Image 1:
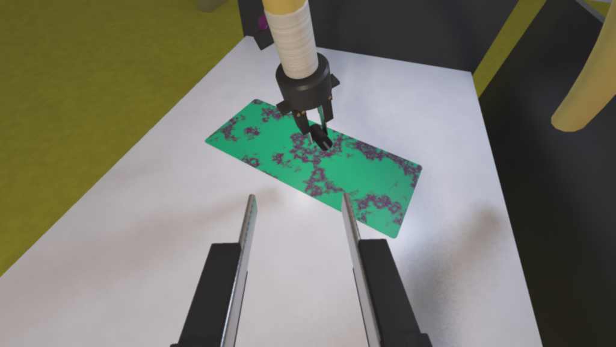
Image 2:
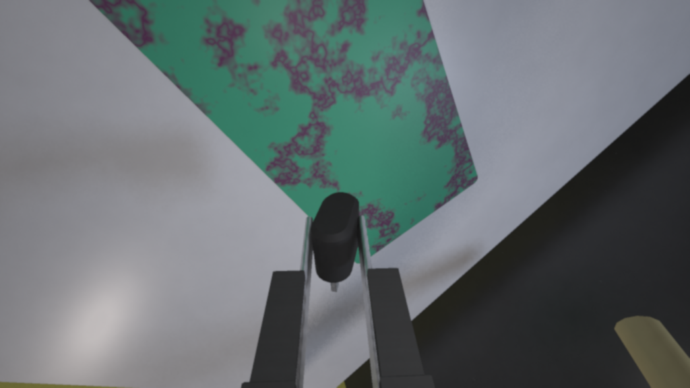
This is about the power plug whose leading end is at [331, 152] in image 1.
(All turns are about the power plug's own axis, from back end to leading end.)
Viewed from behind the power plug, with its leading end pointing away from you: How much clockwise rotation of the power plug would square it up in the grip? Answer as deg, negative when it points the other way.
-15
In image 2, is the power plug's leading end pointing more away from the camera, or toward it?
Away
